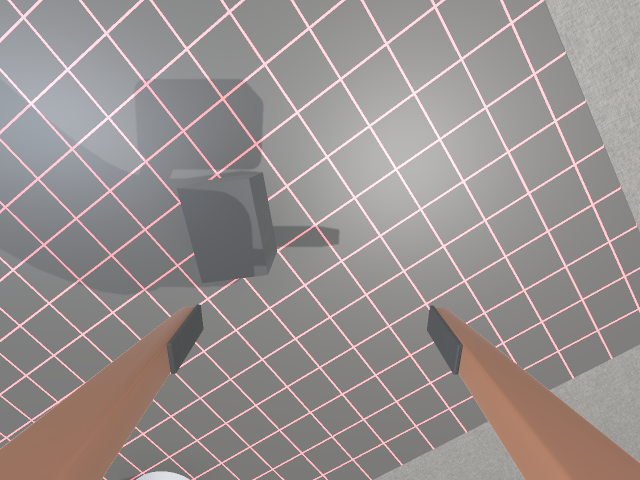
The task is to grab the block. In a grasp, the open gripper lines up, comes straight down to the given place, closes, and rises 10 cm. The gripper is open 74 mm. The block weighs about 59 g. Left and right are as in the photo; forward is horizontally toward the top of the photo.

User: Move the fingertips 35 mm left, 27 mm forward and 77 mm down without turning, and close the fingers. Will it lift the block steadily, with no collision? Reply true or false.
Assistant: true

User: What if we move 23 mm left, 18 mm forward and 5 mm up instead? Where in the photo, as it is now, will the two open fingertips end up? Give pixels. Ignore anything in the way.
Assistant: (110, 272) and (362, 274)
